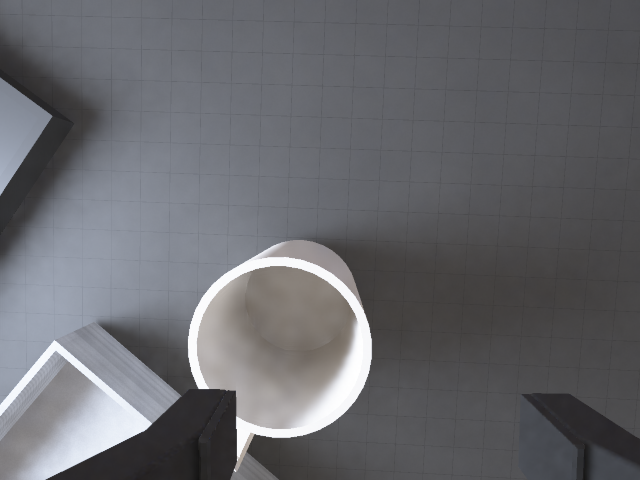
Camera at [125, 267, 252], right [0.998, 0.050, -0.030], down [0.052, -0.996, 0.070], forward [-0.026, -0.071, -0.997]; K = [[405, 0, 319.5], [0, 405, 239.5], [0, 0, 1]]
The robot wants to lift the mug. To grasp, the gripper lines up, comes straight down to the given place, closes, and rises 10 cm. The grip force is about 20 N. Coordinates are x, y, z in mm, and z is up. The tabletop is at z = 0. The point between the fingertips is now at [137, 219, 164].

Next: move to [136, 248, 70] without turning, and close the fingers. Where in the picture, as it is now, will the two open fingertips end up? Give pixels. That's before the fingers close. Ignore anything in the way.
[284, 253] and [424, 253]

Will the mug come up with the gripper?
No.

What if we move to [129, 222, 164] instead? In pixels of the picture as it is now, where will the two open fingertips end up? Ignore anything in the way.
[202, 411] and [482, 415]

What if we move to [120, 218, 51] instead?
[254, 307] and [379, 308]
